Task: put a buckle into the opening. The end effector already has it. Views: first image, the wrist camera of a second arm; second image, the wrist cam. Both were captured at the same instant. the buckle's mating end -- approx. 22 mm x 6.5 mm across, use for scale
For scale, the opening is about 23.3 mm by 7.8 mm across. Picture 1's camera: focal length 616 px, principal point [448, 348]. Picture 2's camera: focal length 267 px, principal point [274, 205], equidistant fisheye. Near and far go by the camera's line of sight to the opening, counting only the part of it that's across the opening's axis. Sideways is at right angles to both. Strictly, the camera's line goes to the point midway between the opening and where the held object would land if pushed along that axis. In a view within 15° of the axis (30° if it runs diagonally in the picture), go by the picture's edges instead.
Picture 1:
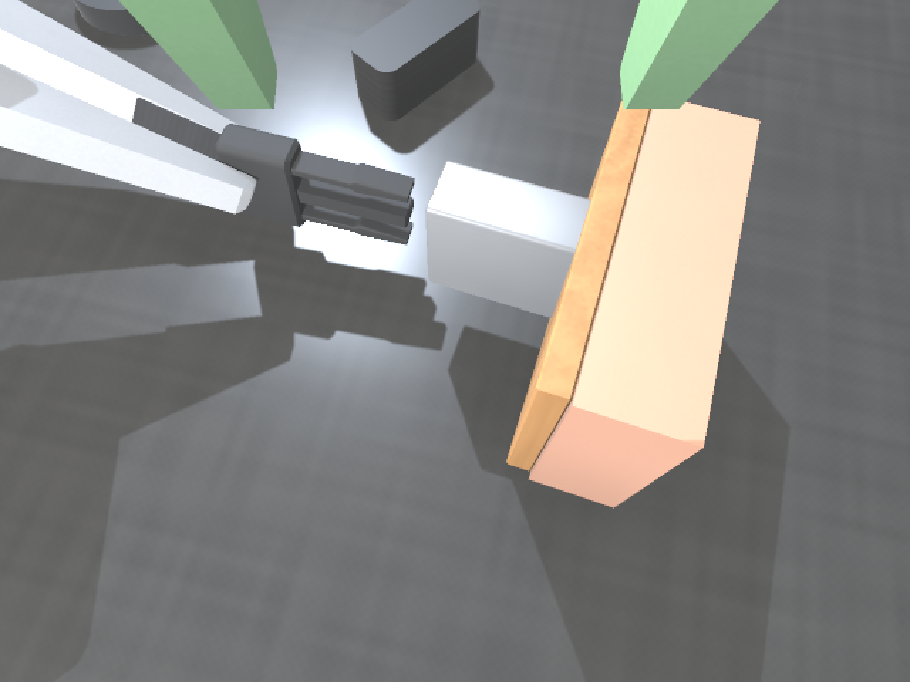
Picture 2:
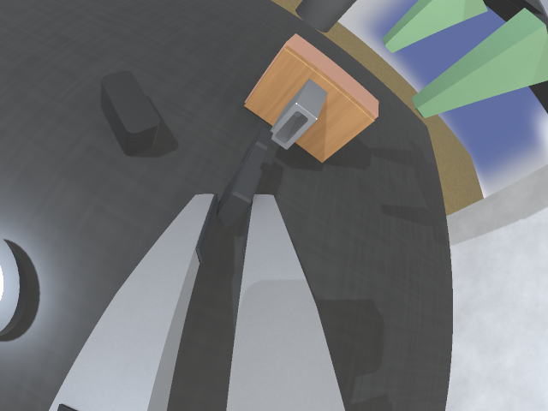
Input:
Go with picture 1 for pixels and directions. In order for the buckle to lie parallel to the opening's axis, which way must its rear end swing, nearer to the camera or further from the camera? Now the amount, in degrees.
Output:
5° further
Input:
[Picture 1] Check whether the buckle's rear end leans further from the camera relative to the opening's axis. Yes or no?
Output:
No
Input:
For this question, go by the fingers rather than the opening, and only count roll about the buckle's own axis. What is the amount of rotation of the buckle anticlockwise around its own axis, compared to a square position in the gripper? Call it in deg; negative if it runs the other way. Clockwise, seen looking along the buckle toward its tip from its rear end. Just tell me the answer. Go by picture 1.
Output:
-30
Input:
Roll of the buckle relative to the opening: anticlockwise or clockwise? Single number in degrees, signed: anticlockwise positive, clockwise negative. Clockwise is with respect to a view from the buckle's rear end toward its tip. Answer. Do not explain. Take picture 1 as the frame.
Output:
+2
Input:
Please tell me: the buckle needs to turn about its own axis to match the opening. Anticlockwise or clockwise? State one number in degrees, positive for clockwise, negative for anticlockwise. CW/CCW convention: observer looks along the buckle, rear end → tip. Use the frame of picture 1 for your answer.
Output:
+2
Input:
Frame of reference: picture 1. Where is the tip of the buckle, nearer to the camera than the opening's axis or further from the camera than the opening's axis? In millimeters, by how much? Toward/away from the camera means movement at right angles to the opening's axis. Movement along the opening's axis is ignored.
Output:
14.9 mm further
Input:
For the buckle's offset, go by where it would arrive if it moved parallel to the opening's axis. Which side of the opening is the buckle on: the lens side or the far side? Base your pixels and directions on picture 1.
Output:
the far side
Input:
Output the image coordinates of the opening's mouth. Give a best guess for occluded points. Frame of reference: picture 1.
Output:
[436, 225]
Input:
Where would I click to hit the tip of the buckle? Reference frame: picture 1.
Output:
[410, 213]
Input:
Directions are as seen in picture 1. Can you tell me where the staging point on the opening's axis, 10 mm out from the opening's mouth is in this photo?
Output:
[395, 213]
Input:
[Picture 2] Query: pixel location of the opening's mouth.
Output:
[290, 128]
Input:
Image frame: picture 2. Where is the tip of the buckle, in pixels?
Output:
[259, 141]
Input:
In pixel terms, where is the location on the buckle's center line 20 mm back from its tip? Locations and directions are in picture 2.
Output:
[248, 167]
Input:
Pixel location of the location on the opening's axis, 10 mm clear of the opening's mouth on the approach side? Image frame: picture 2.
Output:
[285, 138]
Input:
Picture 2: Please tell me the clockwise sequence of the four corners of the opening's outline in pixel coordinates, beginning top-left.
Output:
[297, 110], [309, 119], [285, 144], [273, 136]
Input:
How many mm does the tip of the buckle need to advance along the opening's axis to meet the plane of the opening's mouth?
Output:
10.3 mm
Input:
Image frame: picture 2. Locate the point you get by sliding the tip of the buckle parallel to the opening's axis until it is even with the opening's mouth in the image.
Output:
[266, 130]
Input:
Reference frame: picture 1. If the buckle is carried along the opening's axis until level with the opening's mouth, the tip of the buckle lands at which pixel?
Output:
[448, 224]
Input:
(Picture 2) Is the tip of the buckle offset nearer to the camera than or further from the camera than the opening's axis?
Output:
Further
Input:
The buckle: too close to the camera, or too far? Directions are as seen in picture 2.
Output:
Too far
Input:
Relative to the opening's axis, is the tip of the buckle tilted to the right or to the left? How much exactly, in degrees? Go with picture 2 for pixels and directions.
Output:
5° left
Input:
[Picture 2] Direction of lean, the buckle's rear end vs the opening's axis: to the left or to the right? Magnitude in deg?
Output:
5° right
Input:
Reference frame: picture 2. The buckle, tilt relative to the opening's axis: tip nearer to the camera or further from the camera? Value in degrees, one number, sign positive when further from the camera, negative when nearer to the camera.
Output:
+2
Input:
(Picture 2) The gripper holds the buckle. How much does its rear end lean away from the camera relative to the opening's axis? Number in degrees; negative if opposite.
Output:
-2
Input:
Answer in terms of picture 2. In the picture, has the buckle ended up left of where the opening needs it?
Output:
Yes
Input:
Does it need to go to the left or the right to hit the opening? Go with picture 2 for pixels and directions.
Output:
right
